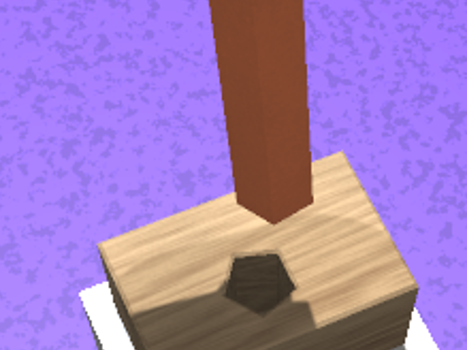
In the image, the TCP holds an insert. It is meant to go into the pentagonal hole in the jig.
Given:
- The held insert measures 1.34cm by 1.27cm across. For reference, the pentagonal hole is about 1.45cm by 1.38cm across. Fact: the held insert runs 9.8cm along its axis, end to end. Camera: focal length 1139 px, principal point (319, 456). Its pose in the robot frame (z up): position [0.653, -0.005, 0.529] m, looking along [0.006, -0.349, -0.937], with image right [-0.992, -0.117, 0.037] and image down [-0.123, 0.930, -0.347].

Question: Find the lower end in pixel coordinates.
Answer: (275, 193)
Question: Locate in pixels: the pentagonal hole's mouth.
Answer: (259, 280)
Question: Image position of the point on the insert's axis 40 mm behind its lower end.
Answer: (258, 7)
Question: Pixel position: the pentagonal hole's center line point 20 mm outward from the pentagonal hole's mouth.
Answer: (257, 227)
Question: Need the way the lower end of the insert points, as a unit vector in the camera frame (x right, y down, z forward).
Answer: [0.03, 0.46, 0.89]
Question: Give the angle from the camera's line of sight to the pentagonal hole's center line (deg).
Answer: 29.1 degrees
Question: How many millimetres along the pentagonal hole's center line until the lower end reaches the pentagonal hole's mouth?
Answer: 32.8 mm
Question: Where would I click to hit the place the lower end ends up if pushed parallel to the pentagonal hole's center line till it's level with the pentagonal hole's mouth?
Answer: (275, 285)
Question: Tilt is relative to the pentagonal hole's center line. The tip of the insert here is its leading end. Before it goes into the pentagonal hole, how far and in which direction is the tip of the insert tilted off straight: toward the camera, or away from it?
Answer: 7.5° toward the camera
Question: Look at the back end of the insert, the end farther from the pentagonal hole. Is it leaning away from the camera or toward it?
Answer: Away
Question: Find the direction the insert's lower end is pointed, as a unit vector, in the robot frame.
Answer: [-0.08, 0.12, -0.99]
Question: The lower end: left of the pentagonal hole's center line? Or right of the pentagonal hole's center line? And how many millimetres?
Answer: Right, 3.2 mm
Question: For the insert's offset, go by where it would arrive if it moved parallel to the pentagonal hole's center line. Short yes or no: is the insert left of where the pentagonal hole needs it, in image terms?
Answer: No
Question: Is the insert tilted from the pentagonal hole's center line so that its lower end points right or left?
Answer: Right
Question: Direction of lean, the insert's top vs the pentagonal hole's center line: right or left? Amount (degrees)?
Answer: Left, 3.5 degrees
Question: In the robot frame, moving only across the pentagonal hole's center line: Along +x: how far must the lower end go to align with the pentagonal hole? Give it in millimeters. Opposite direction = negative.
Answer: +3.4
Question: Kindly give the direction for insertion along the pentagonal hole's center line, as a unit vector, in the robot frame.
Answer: [0.00, 0.00, -1.00]
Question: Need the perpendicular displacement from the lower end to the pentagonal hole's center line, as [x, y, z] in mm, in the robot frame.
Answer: [3.4, -0.6, 0.0]
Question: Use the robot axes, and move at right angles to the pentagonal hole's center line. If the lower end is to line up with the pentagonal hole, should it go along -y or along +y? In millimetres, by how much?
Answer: -y, 0.6 mm
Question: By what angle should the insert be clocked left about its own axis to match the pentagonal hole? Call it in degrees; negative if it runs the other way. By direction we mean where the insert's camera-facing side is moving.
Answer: -8.4
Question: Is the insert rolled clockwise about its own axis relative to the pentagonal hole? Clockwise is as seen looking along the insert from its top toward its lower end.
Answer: Yes
